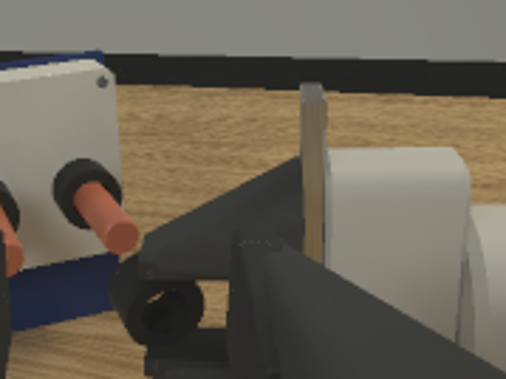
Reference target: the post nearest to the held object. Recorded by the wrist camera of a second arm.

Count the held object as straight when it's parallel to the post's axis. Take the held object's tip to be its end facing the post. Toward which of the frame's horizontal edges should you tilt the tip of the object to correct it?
Toward the bottom edge

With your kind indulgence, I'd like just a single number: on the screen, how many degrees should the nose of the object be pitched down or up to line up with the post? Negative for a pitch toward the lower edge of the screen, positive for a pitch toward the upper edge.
-8°

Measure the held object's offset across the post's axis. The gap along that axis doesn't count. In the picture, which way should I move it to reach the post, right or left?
right

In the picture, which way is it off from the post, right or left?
left
